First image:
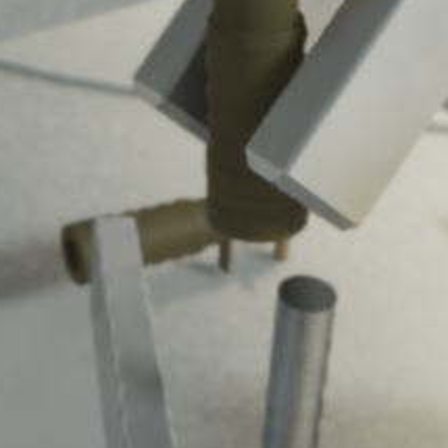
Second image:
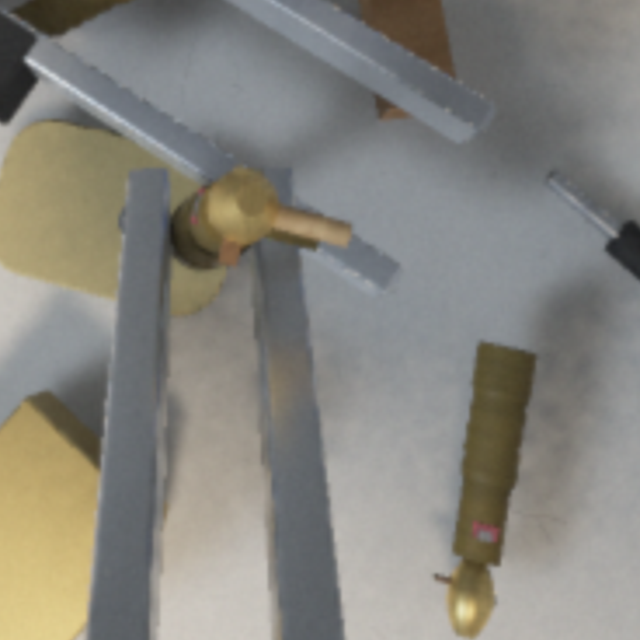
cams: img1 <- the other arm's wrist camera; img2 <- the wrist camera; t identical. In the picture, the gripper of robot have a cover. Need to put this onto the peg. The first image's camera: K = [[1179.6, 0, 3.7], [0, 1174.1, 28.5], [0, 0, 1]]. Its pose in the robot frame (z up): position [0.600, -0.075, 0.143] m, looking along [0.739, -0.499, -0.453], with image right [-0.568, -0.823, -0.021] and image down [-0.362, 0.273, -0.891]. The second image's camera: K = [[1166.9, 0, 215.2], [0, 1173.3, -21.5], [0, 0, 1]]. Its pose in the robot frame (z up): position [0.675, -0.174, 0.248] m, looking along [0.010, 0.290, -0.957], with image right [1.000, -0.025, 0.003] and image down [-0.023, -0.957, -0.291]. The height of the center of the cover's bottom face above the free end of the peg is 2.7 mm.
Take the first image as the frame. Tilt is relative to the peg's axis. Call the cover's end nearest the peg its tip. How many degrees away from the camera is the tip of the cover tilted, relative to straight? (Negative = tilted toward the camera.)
-5°

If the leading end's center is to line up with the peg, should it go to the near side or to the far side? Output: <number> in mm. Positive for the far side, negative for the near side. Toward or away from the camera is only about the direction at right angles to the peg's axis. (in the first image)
-8.4

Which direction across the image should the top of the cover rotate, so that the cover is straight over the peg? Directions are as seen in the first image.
Right

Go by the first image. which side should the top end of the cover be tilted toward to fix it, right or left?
right

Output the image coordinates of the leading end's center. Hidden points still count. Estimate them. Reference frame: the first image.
[257, 218]

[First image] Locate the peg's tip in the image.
[307, 293]

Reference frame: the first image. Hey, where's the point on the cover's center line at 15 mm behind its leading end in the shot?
[256, 97]

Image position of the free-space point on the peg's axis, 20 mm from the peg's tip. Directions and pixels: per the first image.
[326, 133]

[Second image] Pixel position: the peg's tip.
[137, 221]

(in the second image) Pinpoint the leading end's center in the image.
[201, 234]

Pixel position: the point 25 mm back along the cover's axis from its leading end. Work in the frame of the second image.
[222, 219]

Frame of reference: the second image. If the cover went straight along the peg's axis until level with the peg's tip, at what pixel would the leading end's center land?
[201, 235]

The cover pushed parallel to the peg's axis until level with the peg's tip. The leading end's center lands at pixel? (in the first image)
[255, 238]
